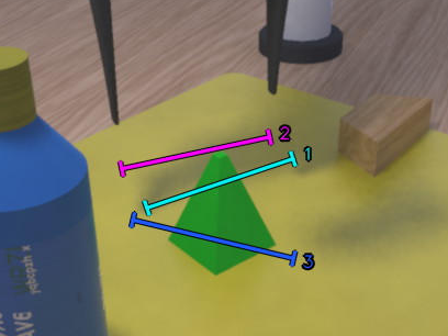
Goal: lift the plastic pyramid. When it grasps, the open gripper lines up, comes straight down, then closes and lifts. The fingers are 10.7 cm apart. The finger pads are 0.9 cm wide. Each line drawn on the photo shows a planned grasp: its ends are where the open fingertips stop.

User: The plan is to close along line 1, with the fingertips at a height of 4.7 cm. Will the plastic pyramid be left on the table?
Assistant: No.
